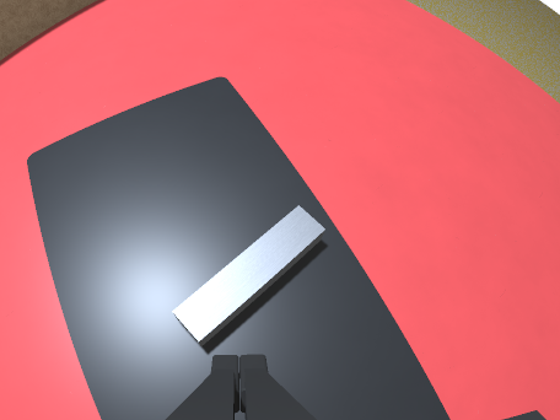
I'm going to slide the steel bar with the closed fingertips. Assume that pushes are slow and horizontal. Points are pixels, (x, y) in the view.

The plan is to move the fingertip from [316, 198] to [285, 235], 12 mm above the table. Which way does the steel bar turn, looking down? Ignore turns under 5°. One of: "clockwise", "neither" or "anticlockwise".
neither
